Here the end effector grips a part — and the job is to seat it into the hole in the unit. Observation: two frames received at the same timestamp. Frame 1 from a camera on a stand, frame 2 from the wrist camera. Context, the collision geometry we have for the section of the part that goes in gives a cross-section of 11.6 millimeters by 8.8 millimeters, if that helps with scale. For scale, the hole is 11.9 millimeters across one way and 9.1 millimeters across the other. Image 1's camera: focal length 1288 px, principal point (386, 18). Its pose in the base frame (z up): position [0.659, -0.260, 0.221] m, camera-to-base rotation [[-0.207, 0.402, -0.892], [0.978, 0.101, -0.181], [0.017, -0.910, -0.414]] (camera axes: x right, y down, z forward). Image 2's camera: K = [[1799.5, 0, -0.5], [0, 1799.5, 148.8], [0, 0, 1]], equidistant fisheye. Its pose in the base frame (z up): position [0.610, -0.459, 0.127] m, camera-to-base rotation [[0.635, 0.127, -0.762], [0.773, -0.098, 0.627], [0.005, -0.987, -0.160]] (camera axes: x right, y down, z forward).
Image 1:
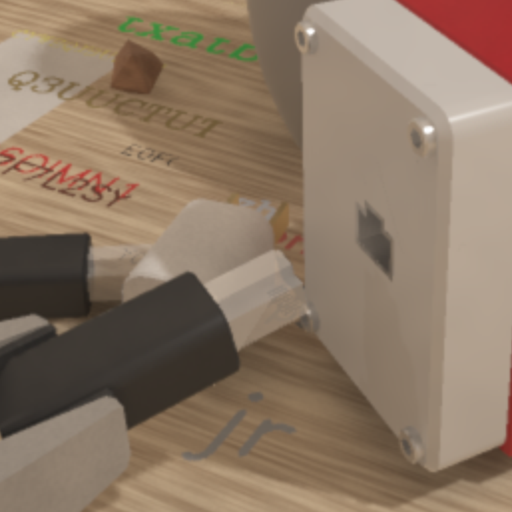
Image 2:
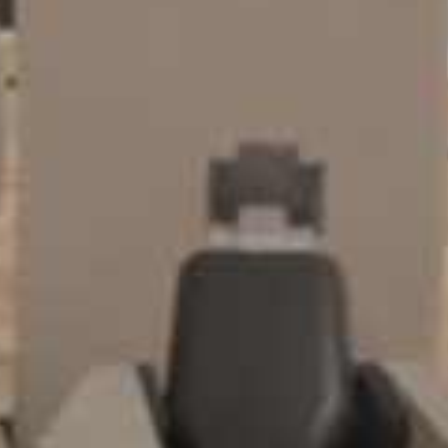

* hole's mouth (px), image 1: (374, 240)
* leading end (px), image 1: (291, 280)
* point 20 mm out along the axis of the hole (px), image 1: (274, 271)
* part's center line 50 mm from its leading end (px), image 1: (22, 418)
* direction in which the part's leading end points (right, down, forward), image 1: [0.85, -0.37, 0.38]
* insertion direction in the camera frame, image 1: [0.87, -0.19, 0.45]
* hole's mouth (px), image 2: (266, 198)
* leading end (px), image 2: (261, 252)
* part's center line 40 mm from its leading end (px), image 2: (258, 426)
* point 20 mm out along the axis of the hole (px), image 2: (263, 231)
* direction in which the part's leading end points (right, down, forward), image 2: [0.14, -0.35, 0.93]
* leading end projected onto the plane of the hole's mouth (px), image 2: (263, 223)
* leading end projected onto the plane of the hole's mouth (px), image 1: (373, 254)
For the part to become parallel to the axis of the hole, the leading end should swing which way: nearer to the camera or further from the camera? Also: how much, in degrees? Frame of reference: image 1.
further, 6 degrees
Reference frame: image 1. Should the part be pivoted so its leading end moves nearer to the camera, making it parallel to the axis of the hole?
no
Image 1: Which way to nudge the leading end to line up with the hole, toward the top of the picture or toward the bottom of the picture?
up
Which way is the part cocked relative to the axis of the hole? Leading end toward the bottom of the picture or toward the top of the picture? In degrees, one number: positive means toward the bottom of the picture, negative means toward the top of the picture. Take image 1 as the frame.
-9
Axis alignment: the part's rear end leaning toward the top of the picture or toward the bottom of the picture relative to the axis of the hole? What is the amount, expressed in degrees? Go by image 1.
down, 9 degrees
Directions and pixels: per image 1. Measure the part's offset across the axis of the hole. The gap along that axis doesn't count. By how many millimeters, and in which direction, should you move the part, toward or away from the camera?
2.1 mm toward the camera
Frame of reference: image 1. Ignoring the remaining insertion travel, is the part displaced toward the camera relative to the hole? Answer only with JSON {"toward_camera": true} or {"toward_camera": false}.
{"toward_camera": false}
